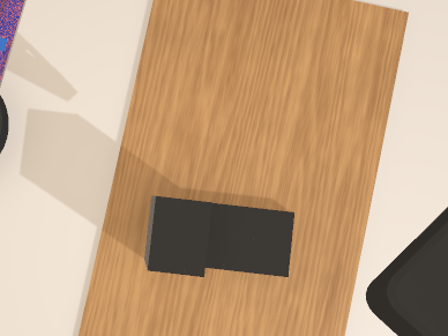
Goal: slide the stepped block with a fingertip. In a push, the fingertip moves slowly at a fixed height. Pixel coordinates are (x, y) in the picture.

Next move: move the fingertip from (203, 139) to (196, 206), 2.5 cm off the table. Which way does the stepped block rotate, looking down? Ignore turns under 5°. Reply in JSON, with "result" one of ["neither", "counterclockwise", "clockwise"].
{"result": "neither"}
